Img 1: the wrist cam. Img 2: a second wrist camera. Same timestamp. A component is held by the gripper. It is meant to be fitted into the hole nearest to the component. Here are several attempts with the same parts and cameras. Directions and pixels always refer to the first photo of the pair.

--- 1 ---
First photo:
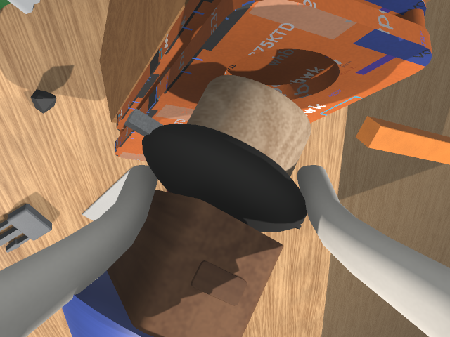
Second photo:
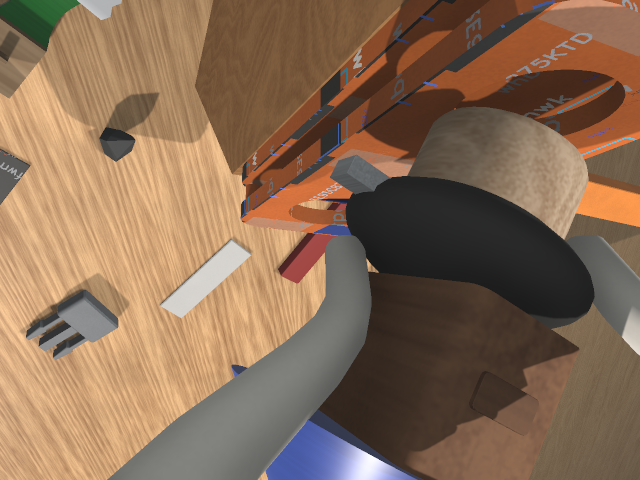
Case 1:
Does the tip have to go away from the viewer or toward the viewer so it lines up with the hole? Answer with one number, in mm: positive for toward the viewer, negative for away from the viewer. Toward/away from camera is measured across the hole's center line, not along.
-0.8
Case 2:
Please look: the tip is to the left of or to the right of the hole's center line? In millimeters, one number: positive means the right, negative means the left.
-5.9
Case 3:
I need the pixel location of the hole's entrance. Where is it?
[280, 78]
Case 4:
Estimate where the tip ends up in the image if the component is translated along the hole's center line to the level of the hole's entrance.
[259, 78]
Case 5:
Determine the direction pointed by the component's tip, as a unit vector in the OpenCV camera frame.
[0.45, -0.87, 0.19]

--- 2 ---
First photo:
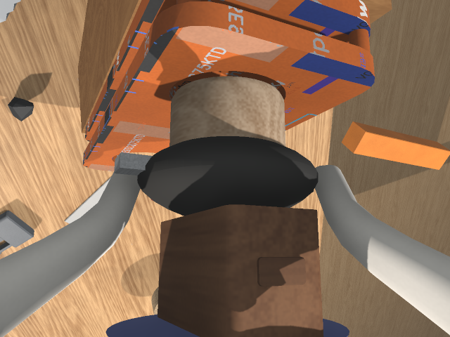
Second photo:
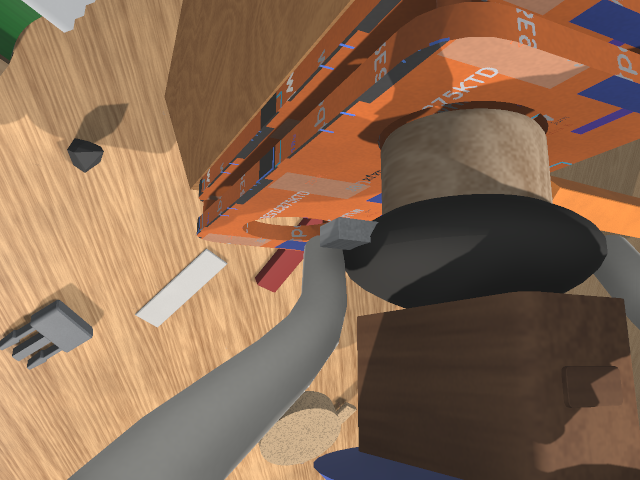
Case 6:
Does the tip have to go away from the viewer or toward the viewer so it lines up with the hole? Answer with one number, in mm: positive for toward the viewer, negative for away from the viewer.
0.0
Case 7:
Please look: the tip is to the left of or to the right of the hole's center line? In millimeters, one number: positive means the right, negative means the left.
0.0
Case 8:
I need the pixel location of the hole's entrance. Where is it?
[227, 97]
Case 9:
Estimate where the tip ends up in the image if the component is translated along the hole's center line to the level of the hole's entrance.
[227, 97]
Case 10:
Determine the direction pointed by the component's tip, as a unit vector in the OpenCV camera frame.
[0.00, -0.98, 0.22]

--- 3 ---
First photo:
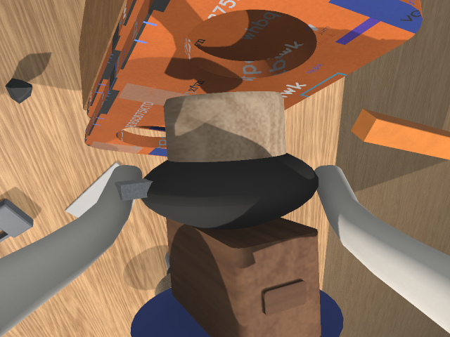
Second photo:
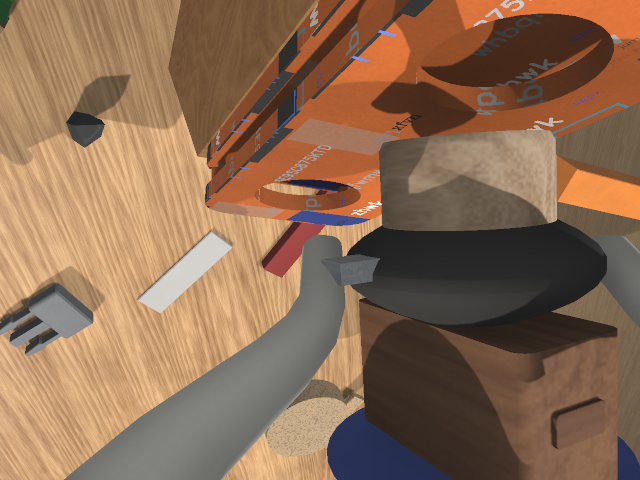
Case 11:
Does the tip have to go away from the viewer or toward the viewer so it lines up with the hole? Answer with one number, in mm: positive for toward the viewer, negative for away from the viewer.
7.7
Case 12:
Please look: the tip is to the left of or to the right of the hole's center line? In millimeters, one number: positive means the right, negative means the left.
-6.9
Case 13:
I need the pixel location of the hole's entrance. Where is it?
[249, 49]
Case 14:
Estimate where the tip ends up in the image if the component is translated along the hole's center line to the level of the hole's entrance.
[223, 64]
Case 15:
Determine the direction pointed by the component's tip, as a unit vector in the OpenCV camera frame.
[-0.06, -0.99, -0.11]
